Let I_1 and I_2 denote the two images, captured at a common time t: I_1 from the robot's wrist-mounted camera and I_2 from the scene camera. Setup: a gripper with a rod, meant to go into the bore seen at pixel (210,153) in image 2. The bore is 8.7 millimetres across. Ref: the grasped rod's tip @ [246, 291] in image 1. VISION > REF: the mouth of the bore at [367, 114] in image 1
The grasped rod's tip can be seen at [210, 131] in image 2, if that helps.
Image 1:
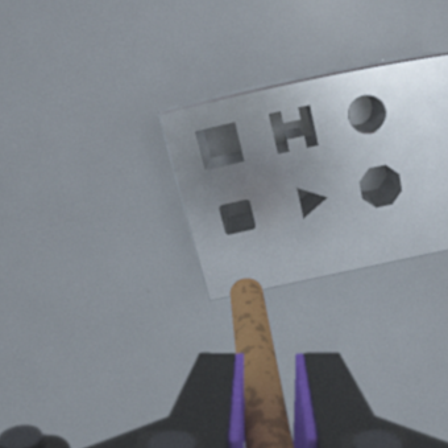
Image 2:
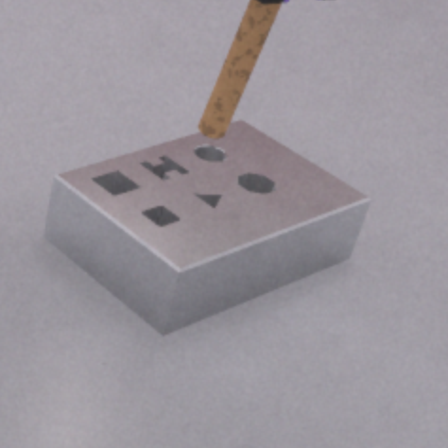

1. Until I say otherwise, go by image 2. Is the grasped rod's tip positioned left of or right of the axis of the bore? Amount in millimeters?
Left, 1.3 mm

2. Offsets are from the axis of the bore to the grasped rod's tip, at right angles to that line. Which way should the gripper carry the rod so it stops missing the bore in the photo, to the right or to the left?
It should carry it to the right.

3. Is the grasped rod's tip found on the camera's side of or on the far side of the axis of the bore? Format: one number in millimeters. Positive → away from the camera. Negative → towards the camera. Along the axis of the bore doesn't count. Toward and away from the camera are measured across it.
-42.0

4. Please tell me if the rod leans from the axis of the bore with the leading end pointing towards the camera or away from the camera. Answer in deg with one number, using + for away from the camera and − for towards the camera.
1

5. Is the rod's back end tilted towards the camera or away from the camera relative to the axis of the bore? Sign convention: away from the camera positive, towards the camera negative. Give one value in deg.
-1
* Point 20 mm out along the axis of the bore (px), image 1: [385, 123]
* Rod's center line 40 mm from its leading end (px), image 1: [266, 428]
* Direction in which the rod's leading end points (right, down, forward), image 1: [-0.09, -0.47, 0.88]
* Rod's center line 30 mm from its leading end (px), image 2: [260, 14]
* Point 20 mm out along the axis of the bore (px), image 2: [227, 87]
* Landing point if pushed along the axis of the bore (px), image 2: [185, 231]
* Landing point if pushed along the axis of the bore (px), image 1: [248, 247]

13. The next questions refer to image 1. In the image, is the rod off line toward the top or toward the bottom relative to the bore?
Toward the bottom

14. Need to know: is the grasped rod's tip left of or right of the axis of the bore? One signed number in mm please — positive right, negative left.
-27.1
